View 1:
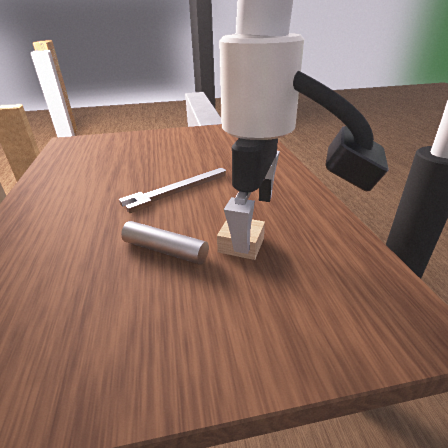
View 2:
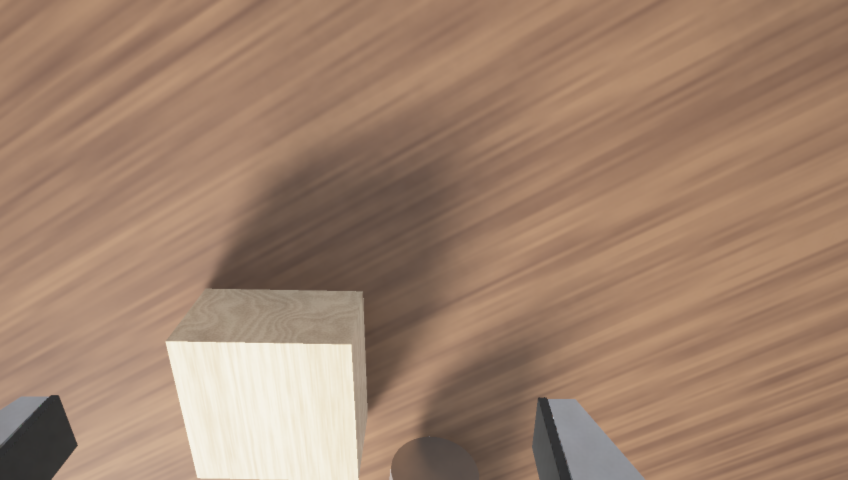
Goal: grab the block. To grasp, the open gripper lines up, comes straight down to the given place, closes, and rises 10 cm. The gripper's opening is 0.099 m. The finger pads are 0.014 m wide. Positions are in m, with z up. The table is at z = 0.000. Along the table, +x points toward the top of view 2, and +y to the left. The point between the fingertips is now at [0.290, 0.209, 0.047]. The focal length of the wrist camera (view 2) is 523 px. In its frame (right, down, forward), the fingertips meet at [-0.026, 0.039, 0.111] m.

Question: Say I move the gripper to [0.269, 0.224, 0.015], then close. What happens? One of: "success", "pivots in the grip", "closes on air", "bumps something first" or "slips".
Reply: success

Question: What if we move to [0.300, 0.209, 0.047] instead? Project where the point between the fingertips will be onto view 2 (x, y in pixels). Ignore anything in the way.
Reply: [296, 384]

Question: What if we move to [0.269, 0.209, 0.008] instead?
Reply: [337, 377]
